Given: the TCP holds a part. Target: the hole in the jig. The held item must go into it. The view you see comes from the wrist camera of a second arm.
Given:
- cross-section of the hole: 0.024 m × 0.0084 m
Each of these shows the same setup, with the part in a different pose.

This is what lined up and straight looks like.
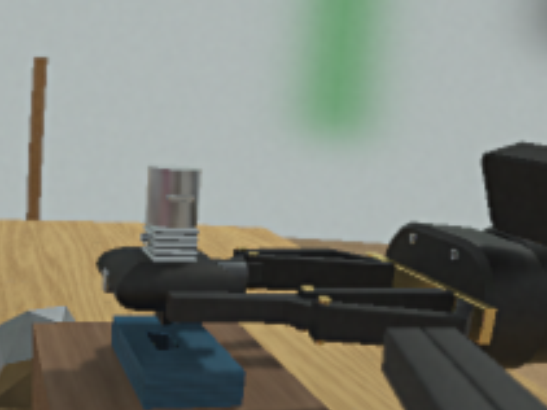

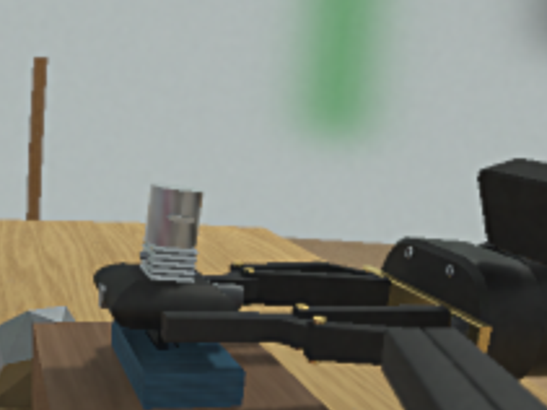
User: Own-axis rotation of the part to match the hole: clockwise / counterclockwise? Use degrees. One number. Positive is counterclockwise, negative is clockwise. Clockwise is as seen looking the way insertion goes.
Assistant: 0
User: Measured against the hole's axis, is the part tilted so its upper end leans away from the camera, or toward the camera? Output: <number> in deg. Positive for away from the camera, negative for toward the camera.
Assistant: 1
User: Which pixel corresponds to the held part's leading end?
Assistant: (157, 338)

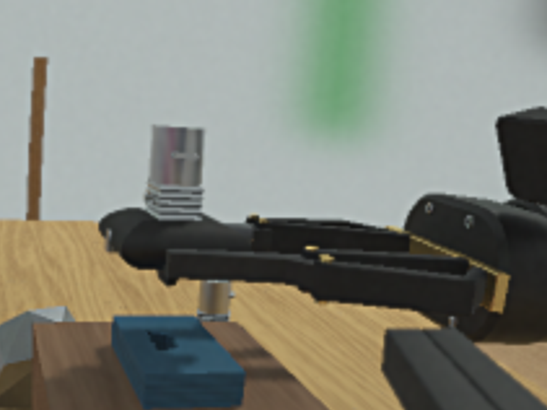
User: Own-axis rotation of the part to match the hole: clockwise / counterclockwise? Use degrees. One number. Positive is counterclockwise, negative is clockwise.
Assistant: -1
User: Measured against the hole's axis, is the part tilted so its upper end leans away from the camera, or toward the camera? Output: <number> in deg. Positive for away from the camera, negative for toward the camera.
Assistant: 0
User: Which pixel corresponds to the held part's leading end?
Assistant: (167, 281)

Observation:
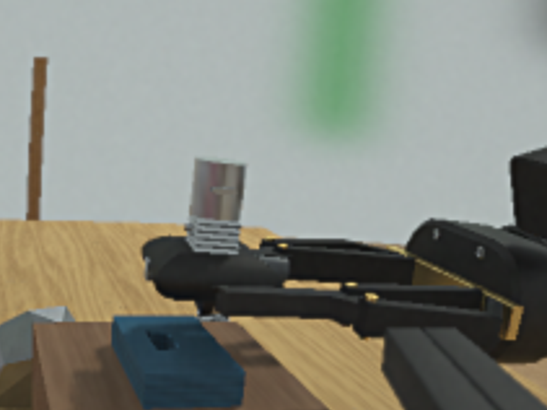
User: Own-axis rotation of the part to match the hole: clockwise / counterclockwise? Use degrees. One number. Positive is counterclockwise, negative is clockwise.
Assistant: 5
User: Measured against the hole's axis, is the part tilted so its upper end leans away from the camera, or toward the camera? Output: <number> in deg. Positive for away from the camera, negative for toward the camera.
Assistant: -1
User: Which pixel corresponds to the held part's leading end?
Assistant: (203, 310)
